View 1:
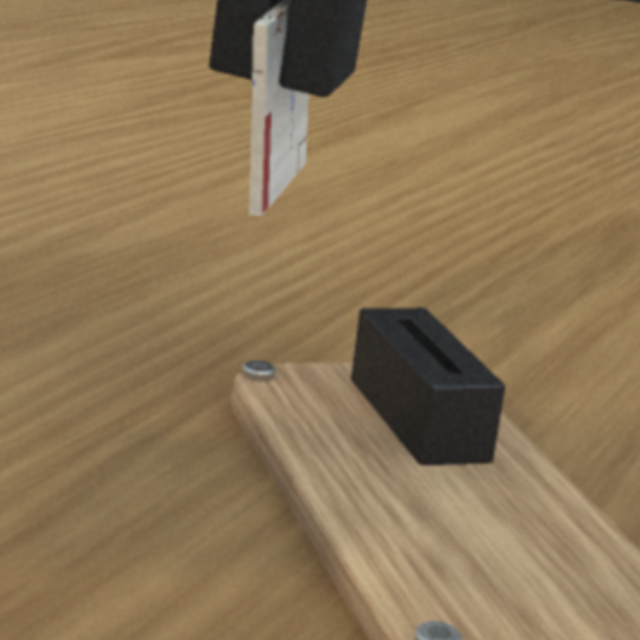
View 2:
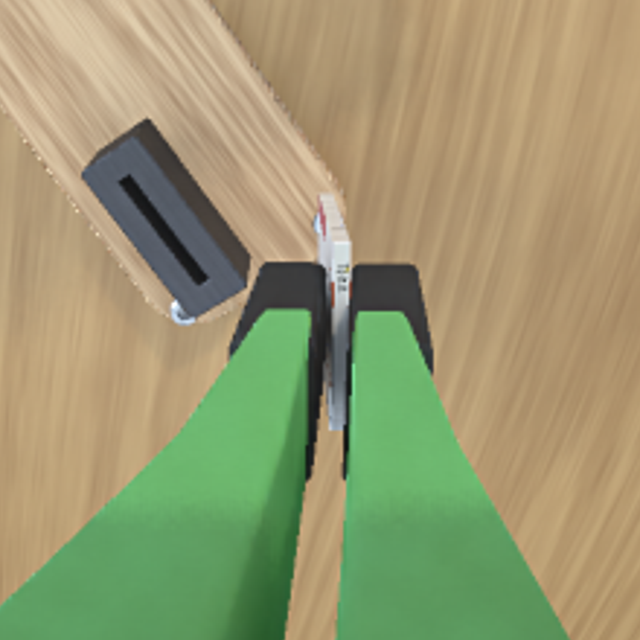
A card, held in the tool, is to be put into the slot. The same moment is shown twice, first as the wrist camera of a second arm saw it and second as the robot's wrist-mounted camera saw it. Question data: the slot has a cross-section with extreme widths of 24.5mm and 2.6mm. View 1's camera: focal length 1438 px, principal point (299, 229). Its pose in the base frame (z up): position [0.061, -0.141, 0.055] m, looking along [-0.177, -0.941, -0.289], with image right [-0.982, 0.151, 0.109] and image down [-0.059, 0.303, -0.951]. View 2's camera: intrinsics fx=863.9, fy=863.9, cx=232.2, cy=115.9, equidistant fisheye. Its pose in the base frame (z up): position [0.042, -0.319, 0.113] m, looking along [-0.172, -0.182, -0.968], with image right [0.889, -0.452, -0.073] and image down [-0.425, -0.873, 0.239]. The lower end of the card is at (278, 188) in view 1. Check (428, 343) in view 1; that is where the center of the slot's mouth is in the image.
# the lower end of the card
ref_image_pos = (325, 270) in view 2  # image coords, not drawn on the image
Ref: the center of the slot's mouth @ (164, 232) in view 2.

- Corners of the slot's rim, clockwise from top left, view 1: (396, 317), (410, 317), (464, 372), (449, 372)
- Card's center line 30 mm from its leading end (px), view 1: (284, 15)
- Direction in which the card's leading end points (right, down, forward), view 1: [-0.04, 0.91, 0.42]
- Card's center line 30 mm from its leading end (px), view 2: (339, 334)
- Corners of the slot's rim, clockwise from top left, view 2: (118, 182), (129, 174), (209, 279), (197, 286)
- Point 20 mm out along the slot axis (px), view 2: (145, 277)
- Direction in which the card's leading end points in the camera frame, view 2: [0.05, -0.09, 1.00]
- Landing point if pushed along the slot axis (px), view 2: (321, 218)
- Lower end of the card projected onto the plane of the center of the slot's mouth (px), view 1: (264, 315)
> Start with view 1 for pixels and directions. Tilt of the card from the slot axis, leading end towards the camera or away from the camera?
Away
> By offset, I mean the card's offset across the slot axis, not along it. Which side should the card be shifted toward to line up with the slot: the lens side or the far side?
the lens side
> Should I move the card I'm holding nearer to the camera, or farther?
I should move it nearer.
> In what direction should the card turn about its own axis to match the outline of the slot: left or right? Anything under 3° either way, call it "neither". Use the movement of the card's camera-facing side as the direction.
Right
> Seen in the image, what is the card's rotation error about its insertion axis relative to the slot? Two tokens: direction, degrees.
clockwise 34
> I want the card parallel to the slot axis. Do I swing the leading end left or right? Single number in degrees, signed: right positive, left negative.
-3
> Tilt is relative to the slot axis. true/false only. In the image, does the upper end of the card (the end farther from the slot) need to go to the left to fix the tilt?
false
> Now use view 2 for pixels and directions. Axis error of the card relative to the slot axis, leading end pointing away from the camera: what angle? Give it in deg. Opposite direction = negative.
9
